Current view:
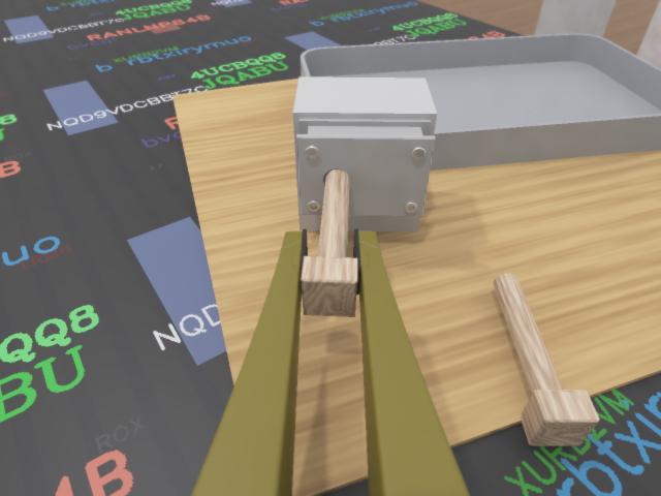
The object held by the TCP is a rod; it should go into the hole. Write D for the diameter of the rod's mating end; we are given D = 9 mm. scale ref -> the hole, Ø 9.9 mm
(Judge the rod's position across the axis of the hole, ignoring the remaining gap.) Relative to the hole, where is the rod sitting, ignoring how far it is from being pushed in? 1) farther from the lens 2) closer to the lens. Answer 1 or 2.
2

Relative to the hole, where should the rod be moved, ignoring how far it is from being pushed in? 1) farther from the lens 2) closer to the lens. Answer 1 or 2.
1

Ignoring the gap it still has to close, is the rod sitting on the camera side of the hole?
Yes

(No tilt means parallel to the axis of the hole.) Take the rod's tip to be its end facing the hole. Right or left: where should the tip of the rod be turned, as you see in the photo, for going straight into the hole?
left
